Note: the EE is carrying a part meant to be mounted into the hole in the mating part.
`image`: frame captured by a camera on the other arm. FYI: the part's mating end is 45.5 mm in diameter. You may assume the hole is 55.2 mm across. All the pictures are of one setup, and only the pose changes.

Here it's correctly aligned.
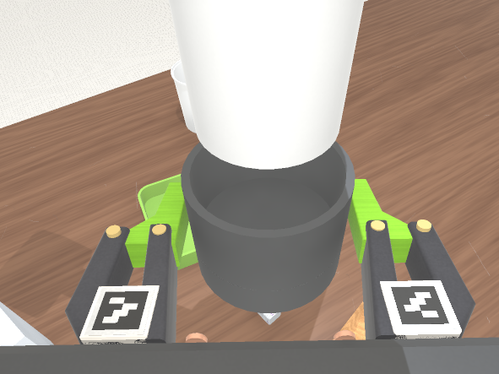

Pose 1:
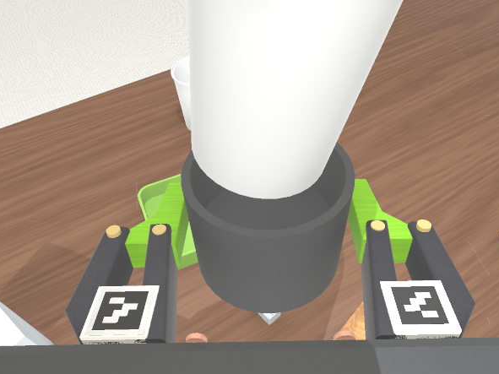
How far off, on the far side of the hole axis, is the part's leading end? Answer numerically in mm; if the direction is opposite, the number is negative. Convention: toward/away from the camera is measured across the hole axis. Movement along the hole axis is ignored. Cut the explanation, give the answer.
0
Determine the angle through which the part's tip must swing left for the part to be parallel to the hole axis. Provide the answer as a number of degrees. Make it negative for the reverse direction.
-10
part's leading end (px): x=260, y=145
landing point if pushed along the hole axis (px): x=260, y=169
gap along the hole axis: 11 mm

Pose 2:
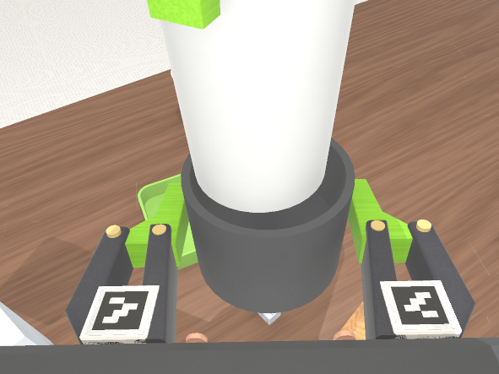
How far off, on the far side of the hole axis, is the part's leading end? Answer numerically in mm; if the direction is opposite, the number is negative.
0
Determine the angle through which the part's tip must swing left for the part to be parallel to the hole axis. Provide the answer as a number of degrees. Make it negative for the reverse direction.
0
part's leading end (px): x=260, y=164
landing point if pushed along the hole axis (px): x=260, y=169
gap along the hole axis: 2 mm

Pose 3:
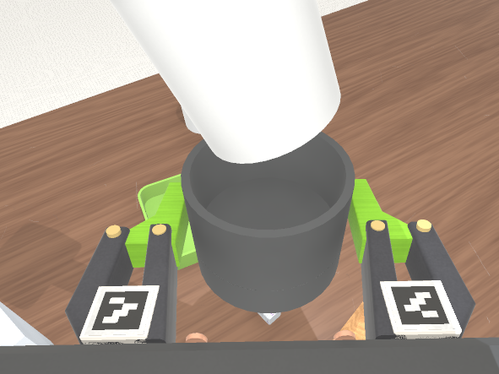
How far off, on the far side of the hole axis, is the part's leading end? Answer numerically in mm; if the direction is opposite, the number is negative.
4
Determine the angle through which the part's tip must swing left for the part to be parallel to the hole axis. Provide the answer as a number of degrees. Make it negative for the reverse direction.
21
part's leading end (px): x=271, y=114
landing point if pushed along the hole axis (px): x=271, y=162
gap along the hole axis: 21 mm

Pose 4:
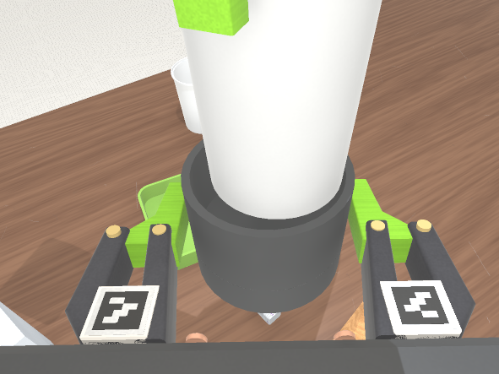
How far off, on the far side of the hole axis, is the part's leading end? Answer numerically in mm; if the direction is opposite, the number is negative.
-2
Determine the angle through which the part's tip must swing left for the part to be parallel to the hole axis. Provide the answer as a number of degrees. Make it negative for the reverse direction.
0
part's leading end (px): x=276, y=170
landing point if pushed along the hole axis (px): x=276, y=173
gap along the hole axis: 2 mm

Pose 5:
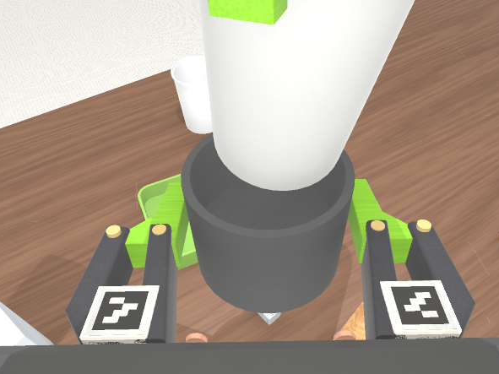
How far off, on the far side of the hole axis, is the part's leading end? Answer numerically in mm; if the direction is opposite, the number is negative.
9
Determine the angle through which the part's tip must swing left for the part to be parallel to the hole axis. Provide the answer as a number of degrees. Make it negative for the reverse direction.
-5
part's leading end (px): x=278, y=135
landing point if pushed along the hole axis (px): x=277, y=154
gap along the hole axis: 9 mm

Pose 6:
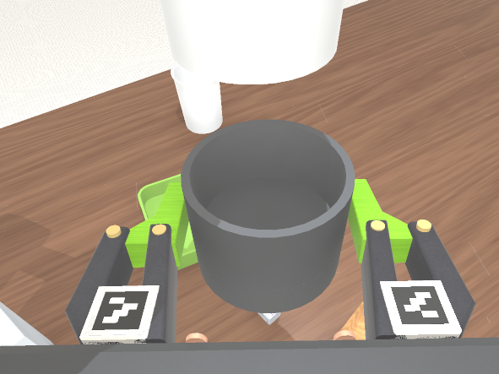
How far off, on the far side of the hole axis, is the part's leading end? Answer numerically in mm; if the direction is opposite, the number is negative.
2
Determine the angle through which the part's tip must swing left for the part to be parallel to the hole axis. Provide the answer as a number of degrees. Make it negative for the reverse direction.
0
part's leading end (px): x=253, y=40
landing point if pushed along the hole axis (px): x=257, y=167
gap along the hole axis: 46 mm

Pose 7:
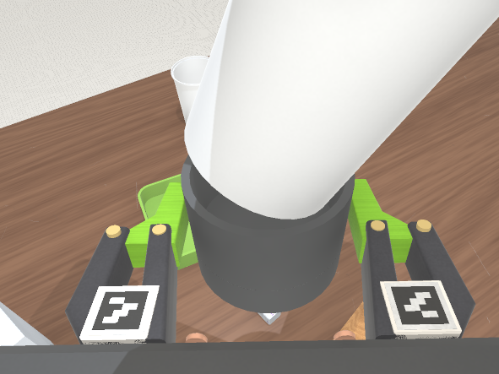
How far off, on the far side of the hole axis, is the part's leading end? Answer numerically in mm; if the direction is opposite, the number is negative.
-18
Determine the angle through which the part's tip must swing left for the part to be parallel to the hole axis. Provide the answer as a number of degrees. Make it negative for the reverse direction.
-26
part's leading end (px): x=262, y=155
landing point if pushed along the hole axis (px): x=263, y=207
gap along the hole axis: 22 mm
